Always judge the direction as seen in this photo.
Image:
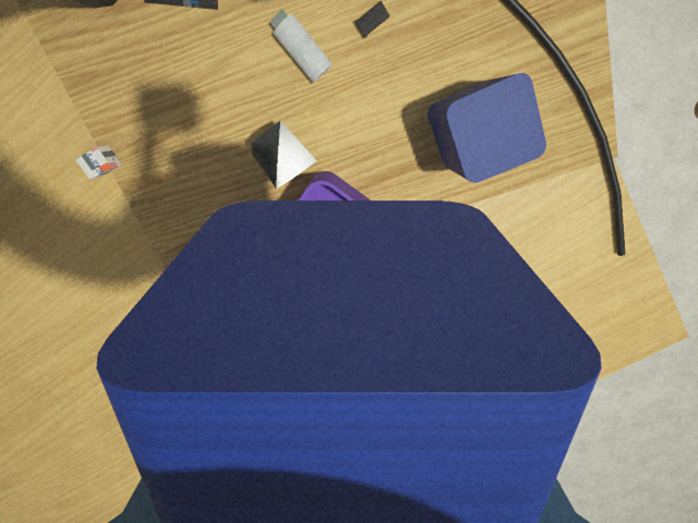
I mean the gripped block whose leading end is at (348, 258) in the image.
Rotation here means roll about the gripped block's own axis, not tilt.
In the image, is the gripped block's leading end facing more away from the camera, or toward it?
toward
